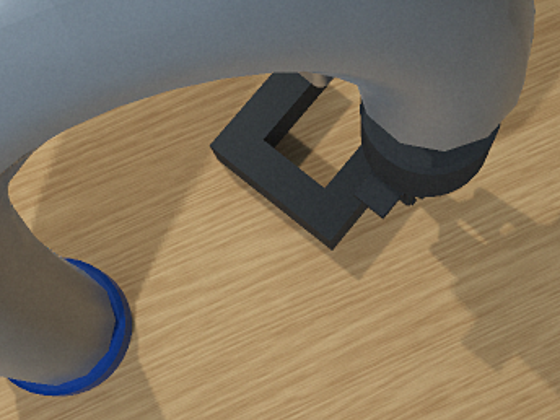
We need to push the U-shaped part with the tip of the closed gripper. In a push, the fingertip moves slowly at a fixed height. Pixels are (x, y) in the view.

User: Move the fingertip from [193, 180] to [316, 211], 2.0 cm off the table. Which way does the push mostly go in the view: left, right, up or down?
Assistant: right

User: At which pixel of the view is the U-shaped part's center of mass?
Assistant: [308, 156]

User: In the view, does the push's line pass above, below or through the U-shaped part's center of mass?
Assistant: Below it

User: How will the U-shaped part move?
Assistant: It slides, and turns counterclockwise by about 10° (seen from above).
